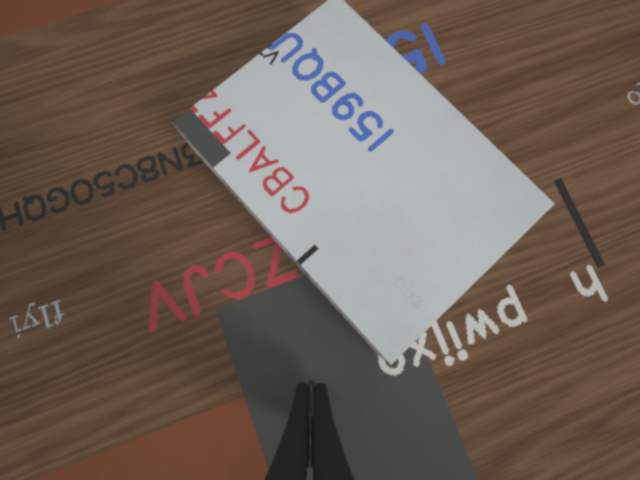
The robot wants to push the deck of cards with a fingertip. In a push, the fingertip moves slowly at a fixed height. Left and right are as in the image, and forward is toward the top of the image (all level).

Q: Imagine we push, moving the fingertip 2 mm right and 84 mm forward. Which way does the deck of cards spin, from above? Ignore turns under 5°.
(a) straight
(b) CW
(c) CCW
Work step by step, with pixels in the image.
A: The push goes from (311, 403) to (318, 151).
In the image, it goes mostly up.
The center of mass is at (357, 173). Projected to the push's height, it's at (356, 178).
The push's line passes left of the center of mass.
Pushing up, left of the center of mass, turns it clockwise.
Answer: b
